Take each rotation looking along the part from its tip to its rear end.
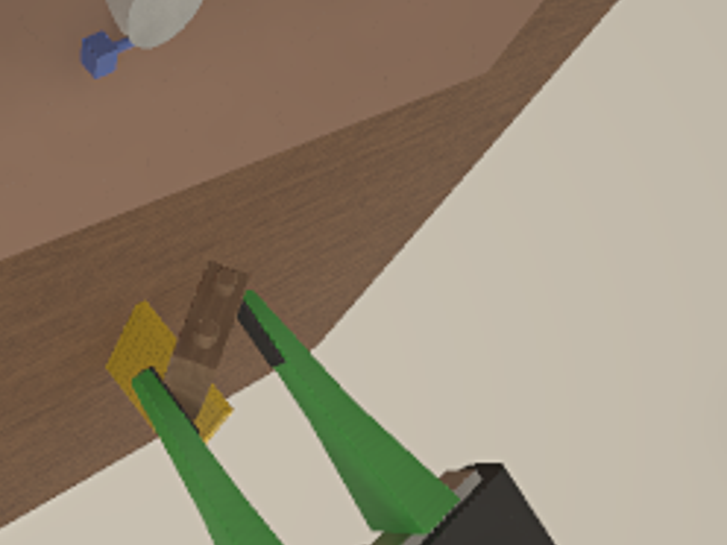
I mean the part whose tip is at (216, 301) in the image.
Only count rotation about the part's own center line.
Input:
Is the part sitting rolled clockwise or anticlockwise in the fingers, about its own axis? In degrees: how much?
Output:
anticlockwise, 28°
